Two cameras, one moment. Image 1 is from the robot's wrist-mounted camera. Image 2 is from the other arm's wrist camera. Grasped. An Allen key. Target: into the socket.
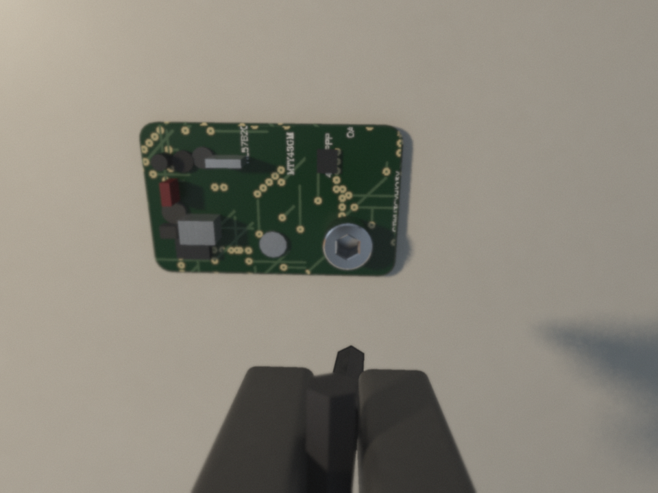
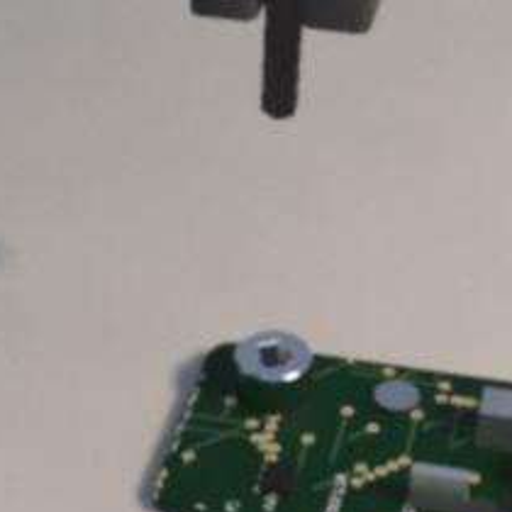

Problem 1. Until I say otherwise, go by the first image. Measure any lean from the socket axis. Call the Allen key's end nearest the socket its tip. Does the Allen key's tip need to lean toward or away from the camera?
It needs to lean toward the camera.
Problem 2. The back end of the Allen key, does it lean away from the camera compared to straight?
No
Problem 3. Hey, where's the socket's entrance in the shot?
[347, 247]
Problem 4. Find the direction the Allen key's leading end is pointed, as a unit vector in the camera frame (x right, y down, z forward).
[0.12, -0.16, 0.98]
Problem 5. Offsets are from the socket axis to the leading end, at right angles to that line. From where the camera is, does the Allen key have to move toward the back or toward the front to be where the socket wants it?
front
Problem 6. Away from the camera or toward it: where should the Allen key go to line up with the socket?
Toward it
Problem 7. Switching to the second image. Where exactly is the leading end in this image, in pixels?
[279, 108]
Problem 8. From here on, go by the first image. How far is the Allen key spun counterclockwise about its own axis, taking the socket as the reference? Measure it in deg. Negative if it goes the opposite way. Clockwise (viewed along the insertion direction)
0
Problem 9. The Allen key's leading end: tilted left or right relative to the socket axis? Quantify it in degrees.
Right, 5 degrees
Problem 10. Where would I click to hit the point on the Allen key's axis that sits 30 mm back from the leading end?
[333, 461]
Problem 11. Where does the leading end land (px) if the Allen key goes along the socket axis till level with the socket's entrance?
[348, 273]
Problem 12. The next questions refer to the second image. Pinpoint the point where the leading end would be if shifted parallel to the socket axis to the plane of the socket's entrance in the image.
[281, 325]
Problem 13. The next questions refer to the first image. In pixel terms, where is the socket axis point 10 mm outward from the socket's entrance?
[348, 261]
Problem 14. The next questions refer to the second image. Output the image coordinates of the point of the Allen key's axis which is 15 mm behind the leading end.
[283, 25]
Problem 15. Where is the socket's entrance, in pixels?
[273, 353]
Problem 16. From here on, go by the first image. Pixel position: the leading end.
[351, 358]
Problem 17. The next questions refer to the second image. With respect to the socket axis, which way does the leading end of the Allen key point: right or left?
Left
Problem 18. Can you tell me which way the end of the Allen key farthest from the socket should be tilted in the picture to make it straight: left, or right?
Left
